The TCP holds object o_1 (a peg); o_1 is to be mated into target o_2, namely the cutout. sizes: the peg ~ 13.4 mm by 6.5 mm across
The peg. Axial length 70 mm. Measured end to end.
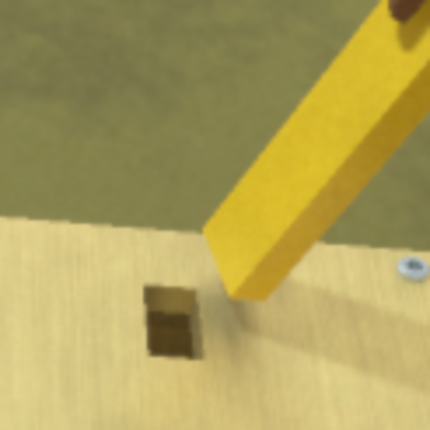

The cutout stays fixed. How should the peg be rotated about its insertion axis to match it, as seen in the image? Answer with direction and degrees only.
clockwise 16 degrees

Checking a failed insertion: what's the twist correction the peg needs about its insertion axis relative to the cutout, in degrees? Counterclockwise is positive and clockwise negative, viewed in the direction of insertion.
-16°

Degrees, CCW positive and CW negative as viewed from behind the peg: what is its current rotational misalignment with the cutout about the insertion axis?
16°

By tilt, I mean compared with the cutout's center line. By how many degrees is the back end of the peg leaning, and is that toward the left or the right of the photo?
18°, toward the right.

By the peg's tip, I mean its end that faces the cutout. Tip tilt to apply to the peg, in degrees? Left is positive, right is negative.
-18°

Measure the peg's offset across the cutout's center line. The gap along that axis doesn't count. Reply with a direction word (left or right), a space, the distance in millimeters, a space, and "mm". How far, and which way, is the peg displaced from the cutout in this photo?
right 6.0 mm

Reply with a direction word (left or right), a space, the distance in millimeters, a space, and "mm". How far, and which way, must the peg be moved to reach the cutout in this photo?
left 6.0 mm

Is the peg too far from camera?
Yes
